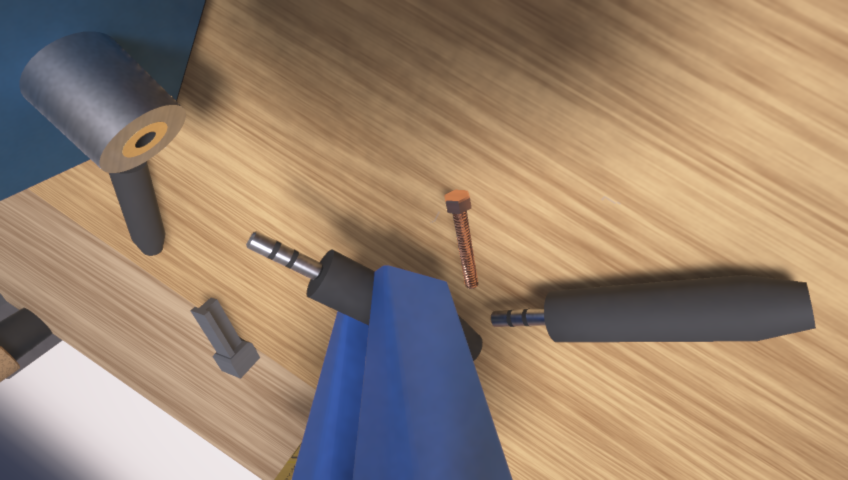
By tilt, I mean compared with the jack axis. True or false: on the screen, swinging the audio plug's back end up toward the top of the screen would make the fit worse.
True
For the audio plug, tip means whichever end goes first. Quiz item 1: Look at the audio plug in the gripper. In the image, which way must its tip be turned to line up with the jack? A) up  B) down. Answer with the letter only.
A
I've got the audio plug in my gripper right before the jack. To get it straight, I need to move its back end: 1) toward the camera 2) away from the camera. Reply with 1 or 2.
1
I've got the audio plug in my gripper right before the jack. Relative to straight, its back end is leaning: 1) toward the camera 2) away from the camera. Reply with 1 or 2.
2
